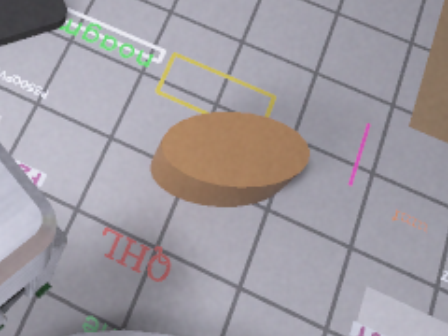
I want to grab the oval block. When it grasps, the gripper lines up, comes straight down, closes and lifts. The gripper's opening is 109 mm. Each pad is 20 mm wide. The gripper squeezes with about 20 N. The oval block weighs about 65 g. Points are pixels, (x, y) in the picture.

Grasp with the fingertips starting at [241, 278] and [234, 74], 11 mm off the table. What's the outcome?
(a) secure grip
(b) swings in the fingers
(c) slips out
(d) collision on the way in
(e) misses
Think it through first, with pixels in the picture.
Way in: clear.
The fingers overlap it by 22 mm from their tips.
Width at the pads: 38 mm
Once gripped, the pads press on it head-on.
Weight: about 65 g
Center of mass: [226, 160], 7 mm horizontally from the middle of where it's gripped
The pads can hold that.
Answer: a
